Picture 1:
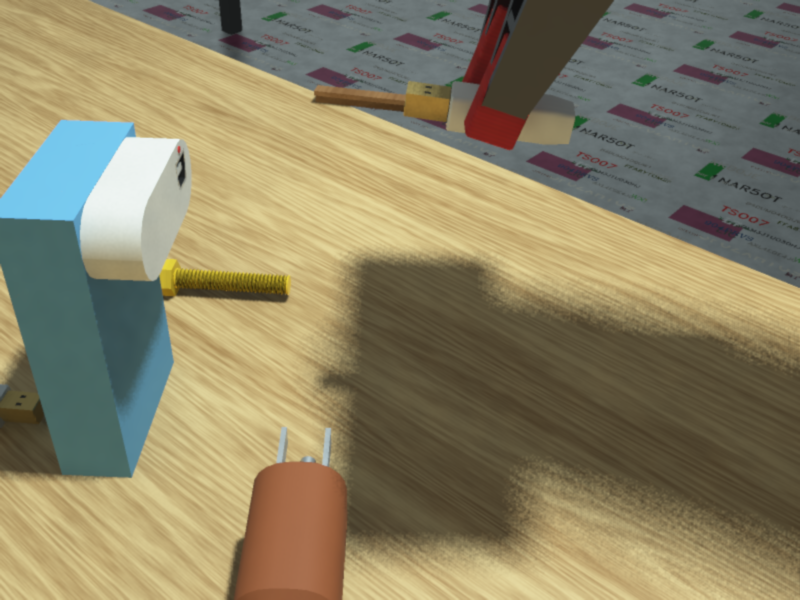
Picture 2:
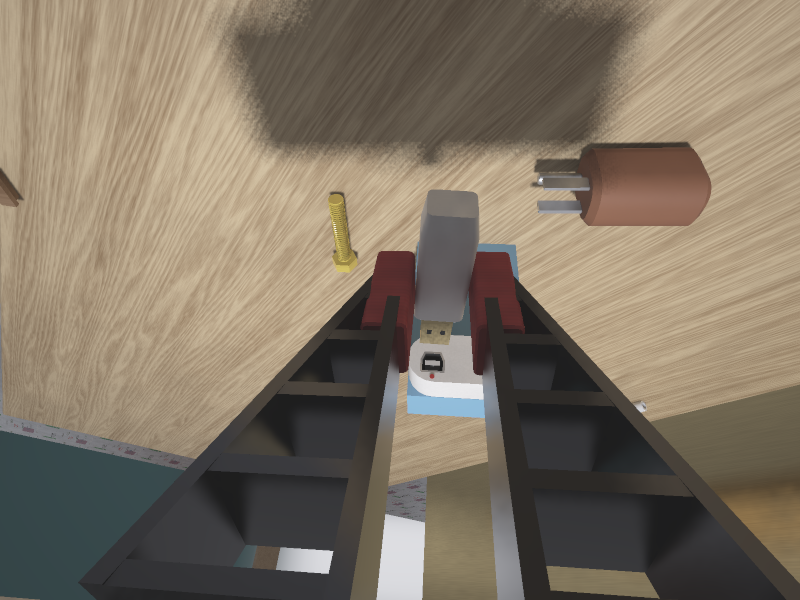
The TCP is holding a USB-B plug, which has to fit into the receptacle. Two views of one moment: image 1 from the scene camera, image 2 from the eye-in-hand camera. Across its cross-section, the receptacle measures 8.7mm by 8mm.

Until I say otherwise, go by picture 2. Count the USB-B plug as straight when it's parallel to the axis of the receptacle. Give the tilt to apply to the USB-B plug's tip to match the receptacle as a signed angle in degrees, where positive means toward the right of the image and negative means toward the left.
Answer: +3°

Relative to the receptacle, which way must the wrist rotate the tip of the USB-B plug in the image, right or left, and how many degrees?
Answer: Right, 3 degrees

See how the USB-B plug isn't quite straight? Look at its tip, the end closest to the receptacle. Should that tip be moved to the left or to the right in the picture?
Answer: Right

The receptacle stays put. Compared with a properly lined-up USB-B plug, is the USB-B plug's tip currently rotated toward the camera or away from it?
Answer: The tip is rotated 5° toward the camera.

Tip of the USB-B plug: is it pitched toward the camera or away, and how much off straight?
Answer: Toward, 5°

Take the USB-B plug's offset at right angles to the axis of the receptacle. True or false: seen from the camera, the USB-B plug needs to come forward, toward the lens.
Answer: False

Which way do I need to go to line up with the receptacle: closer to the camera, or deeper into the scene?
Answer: Deeper into the scene.

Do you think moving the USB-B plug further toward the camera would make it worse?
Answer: Yes
